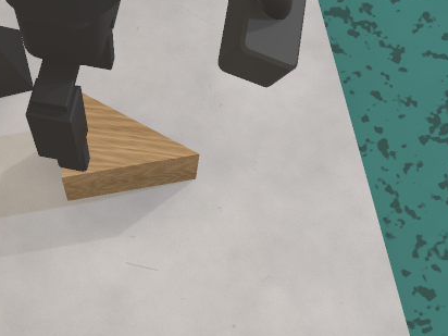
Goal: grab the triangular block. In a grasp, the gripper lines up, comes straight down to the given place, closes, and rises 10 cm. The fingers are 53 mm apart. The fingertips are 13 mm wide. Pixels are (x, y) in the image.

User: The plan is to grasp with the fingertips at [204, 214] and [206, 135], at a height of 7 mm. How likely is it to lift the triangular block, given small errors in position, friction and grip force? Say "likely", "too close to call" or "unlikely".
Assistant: too close to call
